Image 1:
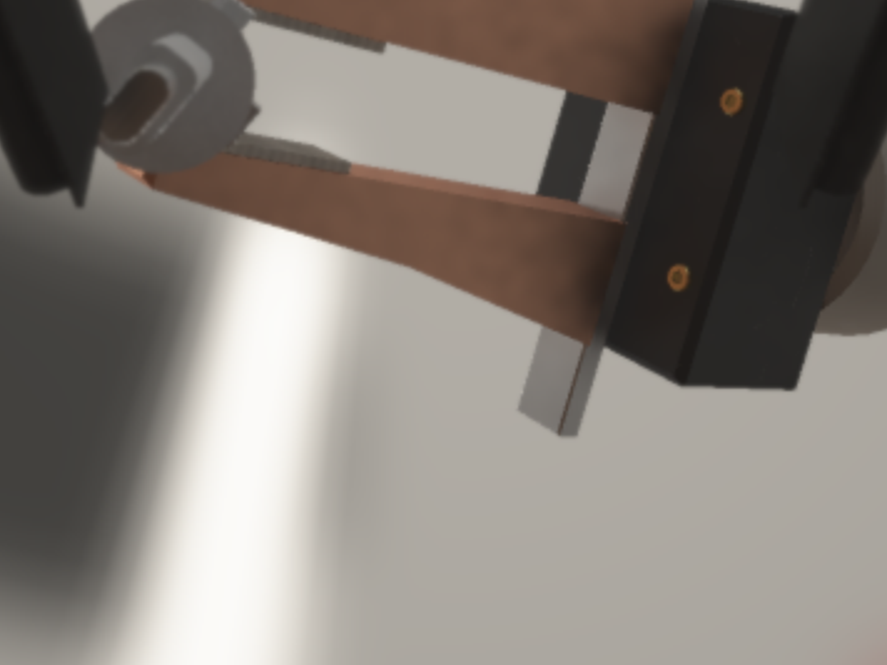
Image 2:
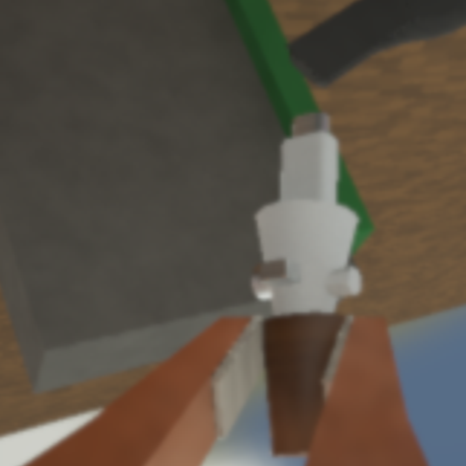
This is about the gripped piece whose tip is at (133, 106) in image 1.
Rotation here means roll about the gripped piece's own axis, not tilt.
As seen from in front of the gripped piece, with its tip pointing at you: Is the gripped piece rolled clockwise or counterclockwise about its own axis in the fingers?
clockwise
